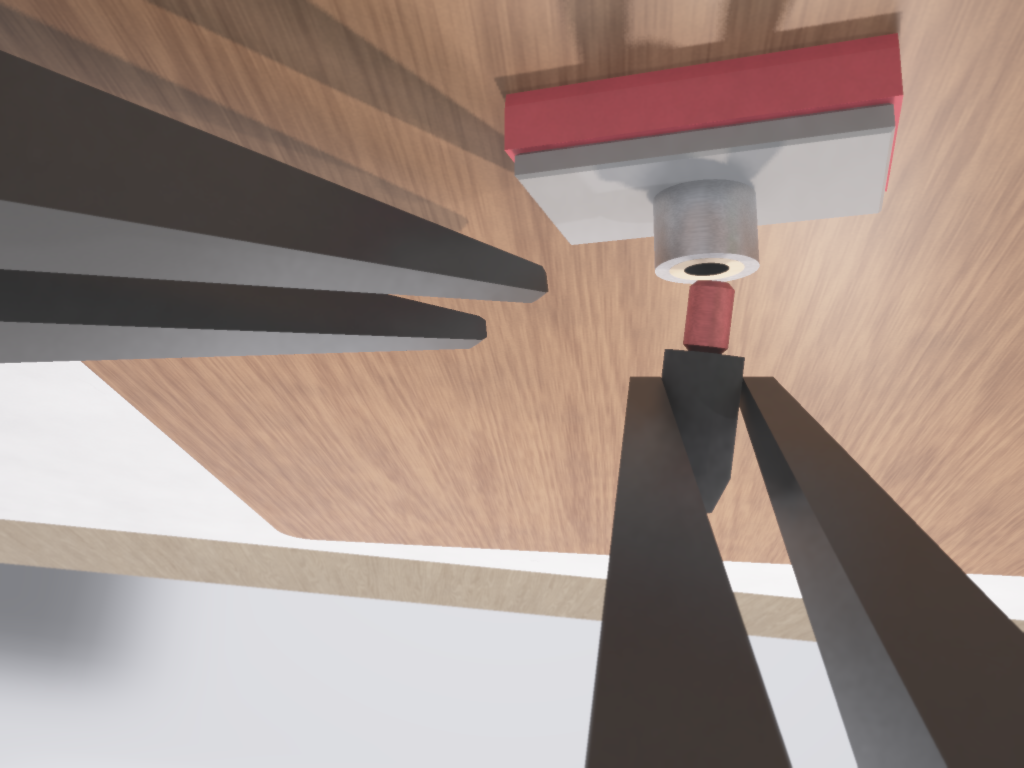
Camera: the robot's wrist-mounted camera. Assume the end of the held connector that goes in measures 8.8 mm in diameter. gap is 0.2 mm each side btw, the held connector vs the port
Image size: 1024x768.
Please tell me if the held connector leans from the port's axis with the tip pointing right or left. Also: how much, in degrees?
Right, 9 deg
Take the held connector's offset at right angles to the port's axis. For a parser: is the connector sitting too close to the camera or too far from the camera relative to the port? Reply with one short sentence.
It is too close to the camera.
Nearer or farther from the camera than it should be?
nearer
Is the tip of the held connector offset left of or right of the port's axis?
Right
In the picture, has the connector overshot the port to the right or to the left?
It has overshot to the right.
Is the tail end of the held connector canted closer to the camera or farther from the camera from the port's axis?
Farther
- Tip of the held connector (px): (713, 281)
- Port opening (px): (706, 269)
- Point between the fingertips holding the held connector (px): (698, 386)
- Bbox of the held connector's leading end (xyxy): [697, 279, 728, 283]
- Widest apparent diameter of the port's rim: 46 px
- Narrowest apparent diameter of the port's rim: 13 px
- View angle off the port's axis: 73 deg
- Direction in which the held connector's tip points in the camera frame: [0.11, -0.99, -0.03]
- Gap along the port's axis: 4.5 mm
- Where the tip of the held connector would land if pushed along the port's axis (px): (712, 259)
